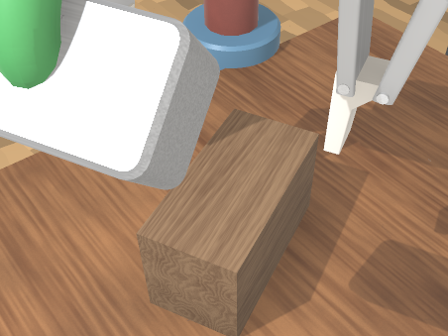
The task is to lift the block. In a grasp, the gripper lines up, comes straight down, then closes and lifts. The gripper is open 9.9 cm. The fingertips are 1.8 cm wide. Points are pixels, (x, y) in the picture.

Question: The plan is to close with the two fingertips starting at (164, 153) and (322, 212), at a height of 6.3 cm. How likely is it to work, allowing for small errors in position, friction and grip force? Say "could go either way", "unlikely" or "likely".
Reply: could go either way
